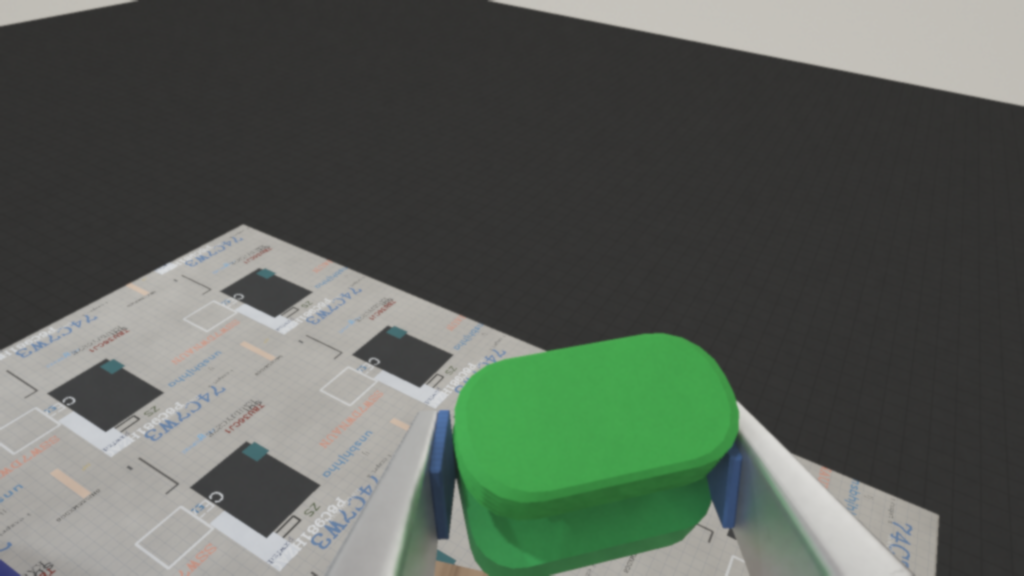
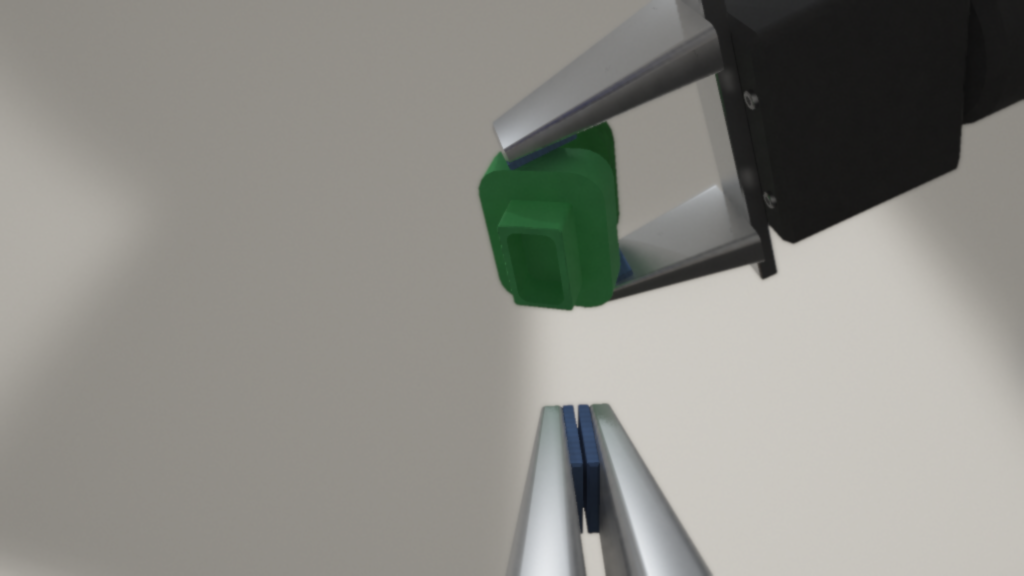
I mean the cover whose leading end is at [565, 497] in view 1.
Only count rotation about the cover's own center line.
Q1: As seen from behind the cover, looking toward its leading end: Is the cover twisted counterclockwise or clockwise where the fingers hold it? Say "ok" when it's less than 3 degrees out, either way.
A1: Counterclockwise
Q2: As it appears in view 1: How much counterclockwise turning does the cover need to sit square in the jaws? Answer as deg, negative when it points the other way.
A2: -12
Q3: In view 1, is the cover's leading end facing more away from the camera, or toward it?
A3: Away
